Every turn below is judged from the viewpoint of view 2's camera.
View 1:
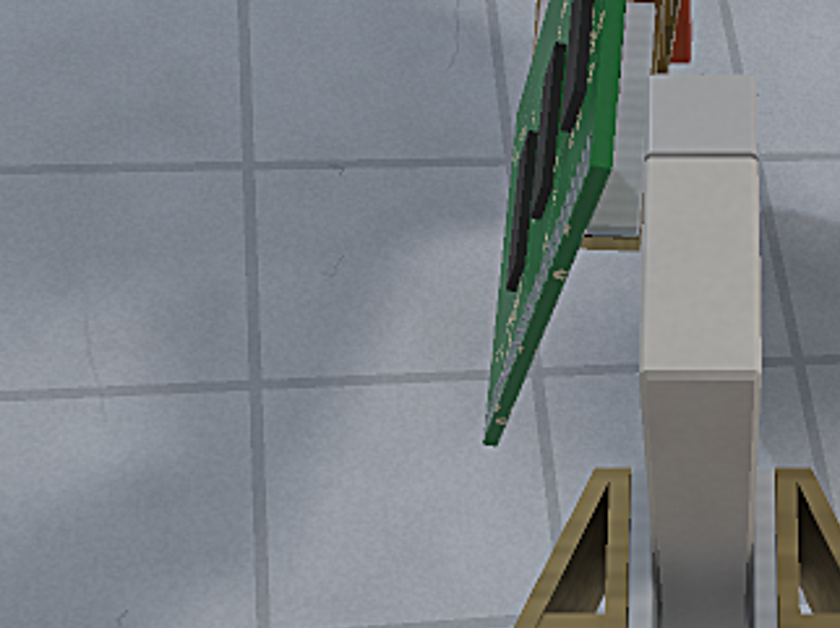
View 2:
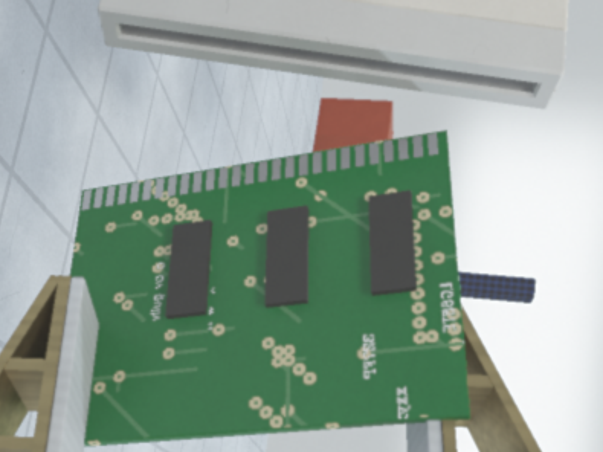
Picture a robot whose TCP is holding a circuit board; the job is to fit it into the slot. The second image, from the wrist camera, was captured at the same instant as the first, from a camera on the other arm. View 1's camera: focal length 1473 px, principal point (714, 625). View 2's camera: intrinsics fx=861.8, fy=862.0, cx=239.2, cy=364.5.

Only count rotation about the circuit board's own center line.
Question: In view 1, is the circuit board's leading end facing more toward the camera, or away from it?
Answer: toward
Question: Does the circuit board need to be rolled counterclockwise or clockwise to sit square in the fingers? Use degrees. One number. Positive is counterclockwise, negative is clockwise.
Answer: -17
